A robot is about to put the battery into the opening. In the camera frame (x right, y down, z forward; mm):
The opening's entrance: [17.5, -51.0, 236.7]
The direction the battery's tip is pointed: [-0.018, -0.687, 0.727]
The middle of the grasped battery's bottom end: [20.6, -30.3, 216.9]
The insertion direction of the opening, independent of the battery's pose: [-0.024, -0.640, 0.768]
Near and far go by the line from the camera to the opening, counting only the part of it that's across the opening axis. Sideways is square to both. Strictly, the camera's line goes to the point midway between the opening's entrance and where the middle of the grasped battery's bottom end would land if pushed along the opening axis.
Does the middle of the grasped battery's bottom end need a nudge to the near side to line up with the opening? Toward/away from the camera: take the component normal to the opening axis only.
yes

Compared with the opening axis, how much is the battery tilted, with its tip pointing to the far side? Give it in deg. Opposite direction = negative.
-3

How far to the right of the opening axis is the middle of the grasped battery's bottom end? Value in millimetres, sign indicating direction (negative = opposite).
2

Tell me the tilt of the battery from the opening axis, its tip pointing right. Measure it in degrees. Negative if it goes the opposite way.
1
